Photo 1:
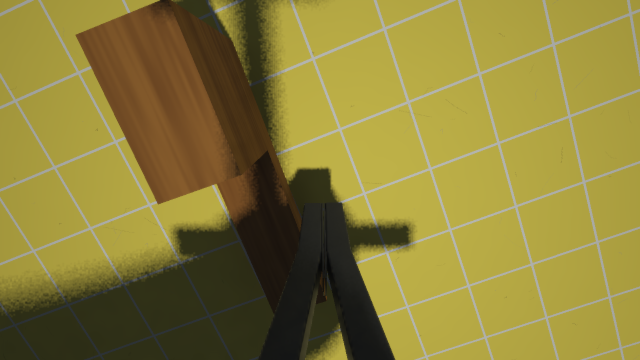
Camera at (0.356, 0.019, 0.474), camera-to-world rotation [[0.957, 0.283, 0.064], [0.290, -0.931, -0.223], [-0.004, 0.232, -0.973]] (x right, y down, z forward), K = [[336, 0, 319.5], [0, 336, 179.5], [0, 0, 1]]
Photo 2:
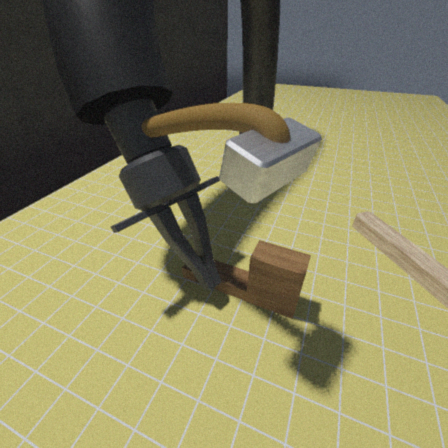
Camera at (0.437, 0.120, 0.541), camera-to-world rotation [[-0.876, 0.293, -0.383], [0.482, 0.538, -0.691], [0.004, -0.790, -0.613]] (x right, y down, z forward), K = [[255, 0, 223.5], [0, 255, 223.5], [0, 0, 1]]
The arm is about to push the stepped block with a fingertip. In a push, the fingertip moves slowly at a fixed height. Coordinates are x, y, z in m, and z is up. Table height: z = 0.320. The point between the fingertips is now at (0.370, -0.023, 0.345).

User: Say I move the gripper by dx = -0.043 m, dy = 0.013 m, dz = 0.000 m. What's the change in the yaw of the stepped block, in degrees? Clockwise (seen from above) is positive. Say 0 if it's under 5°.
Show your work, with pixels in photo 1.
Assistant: The push goes from (323, 213) to (227, 152).
In photo 1, it goes mostly left.
The center of mass is at (226, 148).
The push's line passes through the center of mass.
Pushing left, through the center of mass, slides it with almost no turn.
Answer: 0
